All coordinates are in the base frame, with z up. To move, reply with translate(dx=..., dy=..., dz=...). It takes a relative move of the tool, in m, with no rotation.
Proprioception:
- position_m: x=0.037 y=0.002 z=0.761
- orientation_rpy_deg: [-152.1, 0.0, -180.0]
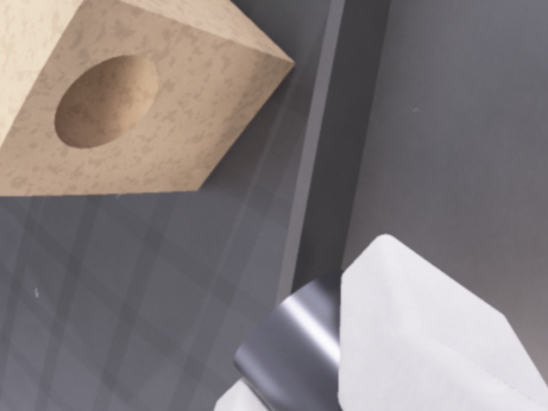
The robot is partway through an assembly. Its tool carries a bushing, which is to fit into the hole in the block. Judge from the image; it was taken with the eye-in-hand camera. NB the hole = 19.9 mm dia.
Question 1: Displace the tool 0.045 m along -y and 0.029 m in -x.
translate(dx=-0.029, dy=-0.045, dz=0.000)
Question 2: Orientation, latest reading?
[-152.1, 0.0, -180.0]
